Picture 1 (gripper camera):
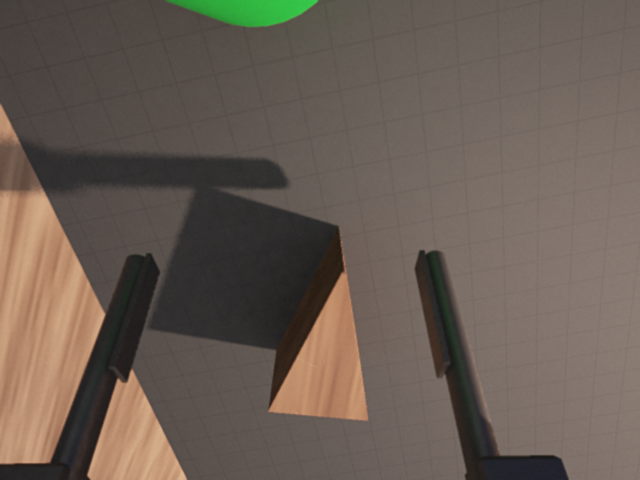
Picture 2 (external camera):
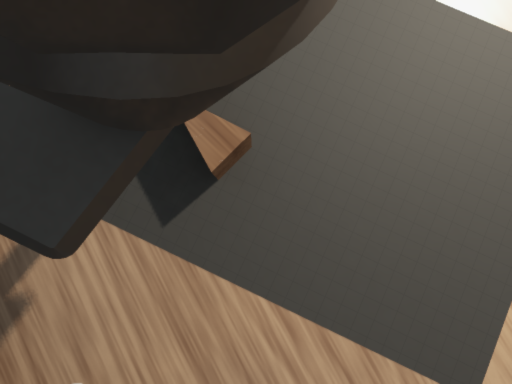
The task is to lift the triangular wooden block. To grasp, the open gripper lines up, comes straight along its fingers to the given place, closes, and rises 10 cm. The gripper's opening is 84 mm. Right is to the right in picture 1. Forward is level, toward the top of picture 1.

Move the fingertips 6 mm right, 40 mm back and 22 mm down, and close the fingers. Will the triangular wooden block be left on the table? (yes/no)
no
